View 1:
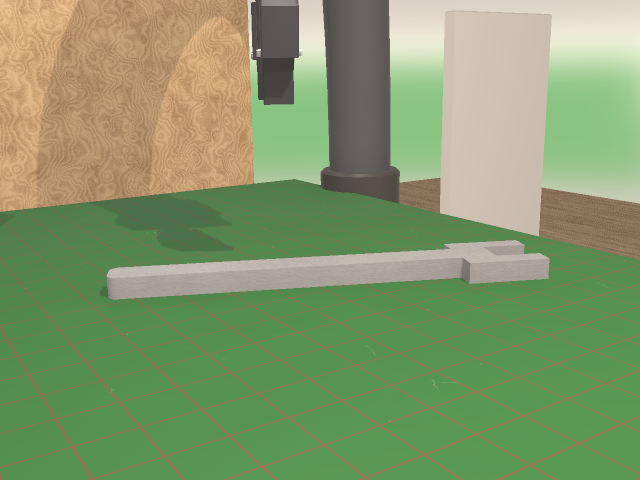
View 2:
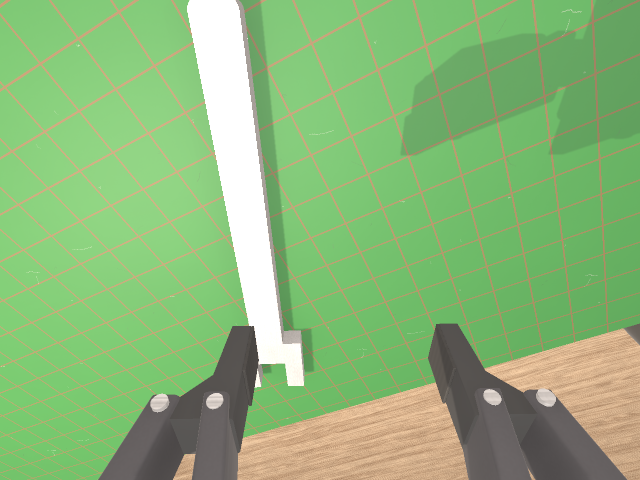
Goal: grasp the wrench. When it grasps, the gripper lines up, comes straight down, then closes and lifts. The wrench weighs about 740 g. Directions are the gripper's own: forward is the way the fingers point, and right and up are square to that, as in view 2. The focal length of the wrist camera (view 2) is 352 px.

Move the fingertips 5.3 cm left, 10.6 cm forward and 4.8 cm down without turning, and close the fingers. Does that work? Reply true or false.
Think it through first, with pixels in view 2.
Open fingertips: (206, 271) and (299, 270)
Their height above the table: 0.5 cm
Way in: clear.
The fingers overlap it by 0.8 cm from their tips.
Width at the pads: 2.2 cm
Once gripped, the pads press on it head-on.
Weight: about 740 g
Center of mass: (257, 264), 0.7 cm horizontally from the middle of where it's gripped
The pads can hold that.
Answer: true
